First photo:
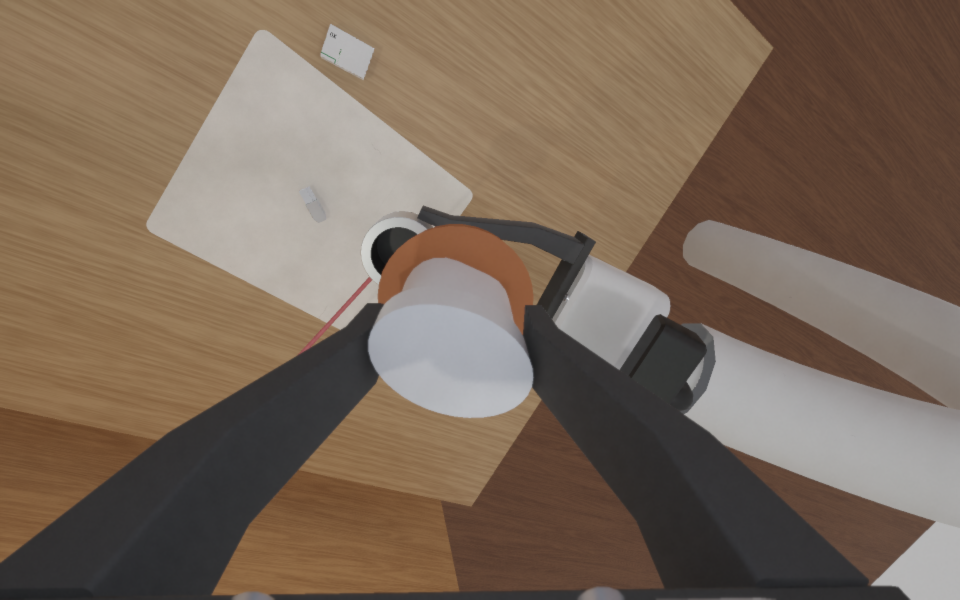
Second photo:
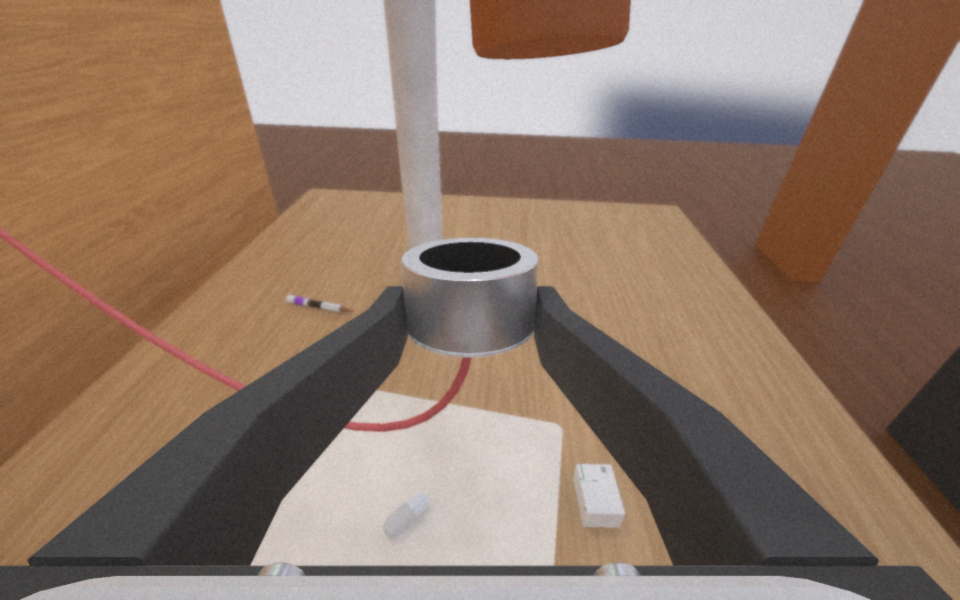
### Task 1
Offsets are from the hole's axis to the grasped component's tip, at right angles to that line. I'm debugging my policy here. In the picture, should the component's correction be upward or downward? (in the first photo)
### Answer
Downward

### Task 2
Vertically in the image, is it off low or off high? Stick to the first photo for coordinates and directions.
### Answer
High

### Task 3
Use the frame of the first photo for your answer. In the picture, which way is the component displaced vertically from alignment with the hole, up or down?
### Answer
Up

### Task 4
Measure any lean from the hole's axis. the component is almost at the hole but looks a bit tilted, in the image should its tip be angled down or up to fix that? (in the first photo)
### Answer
its tip should be angled down.

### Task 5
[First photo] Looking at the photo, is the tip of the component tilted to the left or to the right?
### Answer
To the right.

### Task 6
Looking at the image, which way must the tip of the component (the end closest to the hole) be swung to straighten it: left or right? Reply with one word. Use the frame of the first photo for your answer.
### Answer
left

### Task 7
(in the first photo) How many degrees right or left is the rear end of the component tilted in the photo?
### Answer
2° left.

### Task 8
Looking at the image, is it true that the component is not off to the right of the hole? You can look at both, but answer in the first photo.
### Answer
No

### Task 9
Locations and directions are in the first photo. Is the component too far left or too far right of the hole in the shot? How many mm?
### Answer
Right, 31.7 mm

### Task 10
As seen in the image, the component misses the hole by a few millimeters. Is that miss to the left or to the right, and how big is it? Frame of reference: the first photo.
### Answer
To the right, 31.7 mm
